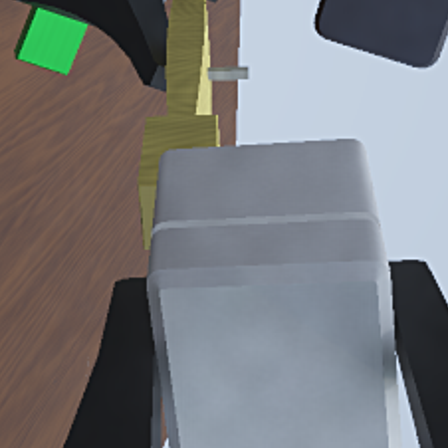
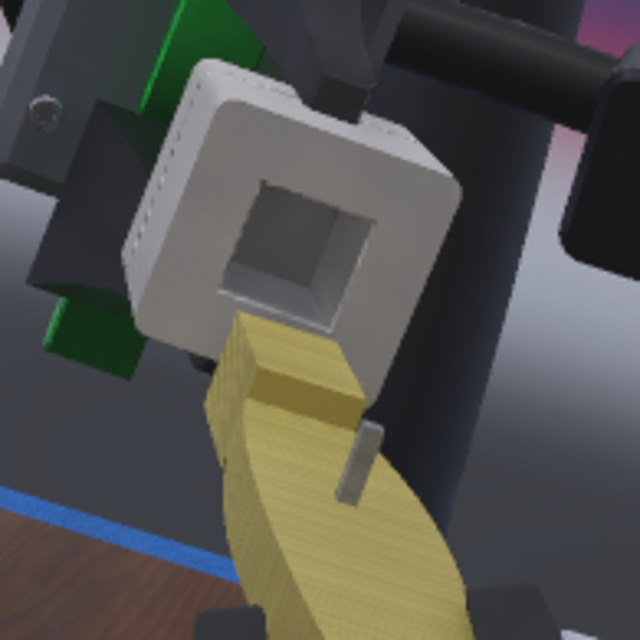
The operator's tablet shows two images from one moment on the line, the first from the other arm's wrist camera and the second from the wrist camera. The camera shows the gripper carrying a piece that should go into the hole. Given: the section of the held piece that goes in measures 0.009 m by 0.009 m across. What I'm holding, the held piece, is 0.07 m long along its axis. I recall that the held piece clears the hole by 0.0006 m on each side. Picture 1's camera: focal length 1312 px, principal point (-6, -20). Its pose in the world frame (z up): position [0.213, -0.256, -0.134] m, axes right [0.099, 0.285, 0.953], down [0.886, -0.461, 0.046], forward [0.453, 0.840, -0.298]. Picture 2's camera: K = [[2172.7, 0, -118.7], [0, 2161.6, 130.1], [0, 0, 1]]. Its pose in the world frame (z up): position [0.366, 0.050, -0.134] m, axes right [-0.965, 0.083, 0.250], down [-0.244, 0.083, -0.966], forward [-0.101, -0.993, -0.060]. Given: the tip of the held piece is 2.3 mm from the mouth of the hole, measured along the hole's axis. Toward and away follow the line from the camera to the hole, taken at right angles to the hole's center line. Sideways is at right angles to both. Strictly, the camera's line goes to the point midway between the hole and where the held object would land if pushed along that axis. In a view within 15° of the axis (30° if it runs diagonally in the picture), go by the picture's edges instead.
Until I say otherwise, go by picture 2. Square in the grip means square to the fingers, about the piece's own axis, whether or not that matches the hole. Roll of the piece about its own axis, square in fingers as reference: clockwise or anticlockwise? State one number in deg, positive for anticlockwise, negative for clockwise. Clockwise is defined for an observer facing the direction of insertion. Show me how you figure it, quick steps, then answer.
Across its leading end, its midline runs from (222, 357) to (316, 386)
Square in the fingers, that would run from (220, 378) to (318, 365)
So it's rolled about 26° clockwise
Answer: -26
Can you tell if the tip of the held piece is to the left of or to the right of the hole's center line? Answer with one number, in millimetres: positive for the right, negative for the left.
-6.3
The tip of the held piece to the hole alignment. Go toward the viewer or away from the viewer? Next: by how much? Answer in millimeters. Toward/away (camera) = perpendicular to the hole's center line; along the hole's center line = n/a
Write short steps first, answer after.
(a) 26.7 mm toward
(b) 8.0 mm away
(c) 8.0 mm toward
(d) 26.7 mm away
Picture 2: leading end at (269, 371), hole at (296, 256)
Picture 1: leading end at (179, 217), hole at (268, 232)
Let g be the gap along the axis, d the offset away from picture 2's camera, and s the offset to the right in picture 2
s ≈ -6.3 mm
In picture 2 it looks 7.9 mm out along the axis: 0.27 g + 0.96 d + 0.06 s = 7.9
In picture 1 it looks 1.8 mm out along the axis: 0.52 g + 0.57 d + 0.63 s = 1.8
Solving: g = 2.4 mm, d = 8.0 mm
Answer: c
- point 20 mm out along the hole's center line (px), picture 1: (264, 148)
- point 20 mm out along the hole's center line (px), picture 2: (328, 316)
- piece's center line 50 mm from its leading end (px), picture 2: (355, 594)
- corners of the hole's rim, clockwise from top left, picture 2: (262, 182), (373, 222), (329, 329), (219, 289)
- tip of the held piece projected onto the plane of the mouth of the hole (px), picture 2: (266, 364)
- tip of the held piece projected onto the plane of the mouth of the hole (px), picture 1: (178, 228)
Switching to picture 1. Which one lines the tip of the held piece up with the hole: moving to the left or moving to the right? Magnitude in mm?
right, 10.2 mm
